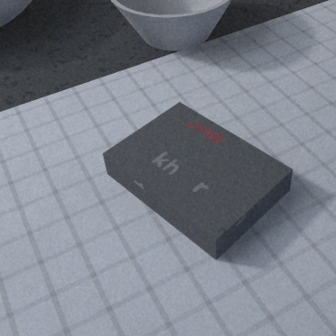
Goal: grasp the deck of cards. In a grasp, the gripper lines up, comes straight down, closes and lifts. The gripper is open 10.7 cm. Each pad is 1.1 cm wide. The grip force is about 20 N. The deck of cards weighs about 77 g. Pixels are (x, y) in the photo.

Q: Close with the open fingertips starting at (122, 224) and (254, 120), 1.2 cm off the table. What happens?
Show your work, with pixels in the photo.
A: Way in: clear.
The fingers overlap it by 0.5 cm from their tips.
Width at the pads: 6.1 cm
Once gripped, the pads press on it head-on.
Weight: about 77 g
Center of mass: (195, 171), 0.0 cm horizontally from the middle of where it's gripped
The pads can hold that.
Answer: It's held firmly, and lifts cleanly.
